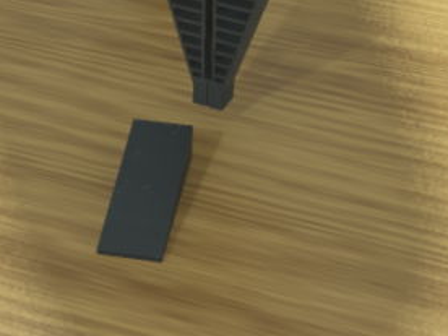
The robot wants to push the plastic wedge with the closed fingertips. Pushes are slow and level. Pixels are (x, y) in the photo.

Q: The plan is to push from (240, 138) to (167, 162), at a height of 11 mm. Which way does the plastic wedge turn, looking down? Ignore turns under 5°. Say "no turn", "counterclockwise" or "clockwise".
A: counterclockwise
